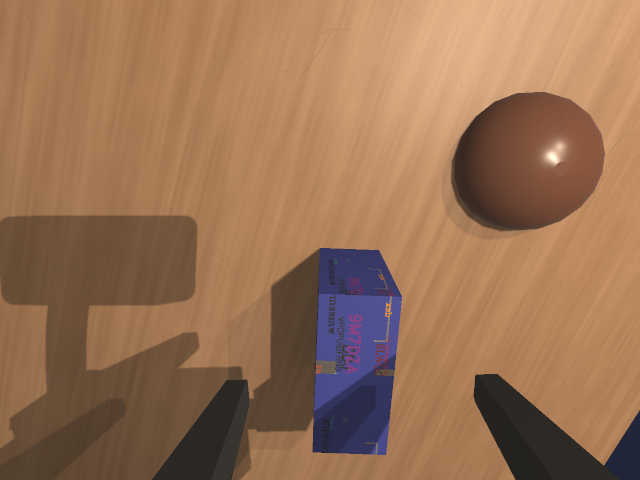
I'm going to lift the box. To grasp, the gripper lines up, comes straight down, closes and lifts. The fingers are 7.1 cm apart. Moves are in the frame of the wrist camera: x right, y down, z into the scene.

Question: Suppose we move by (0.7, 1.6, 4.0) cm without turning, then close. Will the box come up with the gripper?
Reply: No.

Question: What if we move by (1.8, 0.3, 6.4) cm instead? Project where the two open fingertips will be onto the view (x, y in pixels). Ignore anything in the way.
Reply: (310, 345) and (458, 342)

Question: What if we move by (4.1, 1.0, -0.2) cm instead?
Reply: (378, 425) and (608, 420)

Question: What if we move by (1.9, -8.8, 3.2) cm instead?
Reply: (312, 137) and (491, 132)

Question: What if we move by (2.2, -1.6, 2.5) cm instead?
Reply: (318, 323) and (506, 318)
